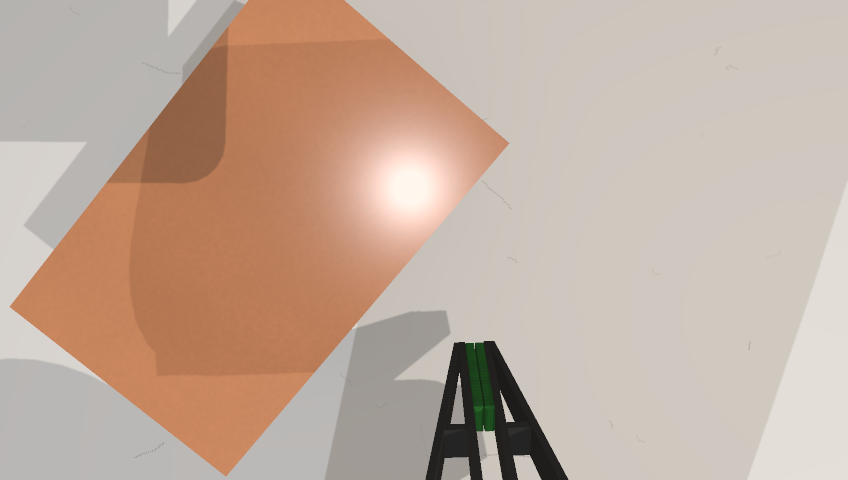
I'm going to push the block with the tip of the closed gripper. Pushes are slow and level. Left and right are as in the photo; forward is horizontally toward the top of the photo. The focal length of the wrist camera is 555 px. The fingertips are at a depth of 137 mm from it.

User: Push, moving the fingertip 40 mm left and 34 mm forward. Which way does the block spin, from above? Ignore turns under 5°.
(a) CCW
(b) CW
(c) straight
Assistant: c

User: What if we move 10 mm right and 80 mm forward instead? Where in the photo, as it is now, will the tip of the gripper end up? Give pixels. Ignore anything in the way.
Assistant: (521, 16)

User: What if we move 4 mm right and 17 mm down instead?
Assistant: (482, 334)
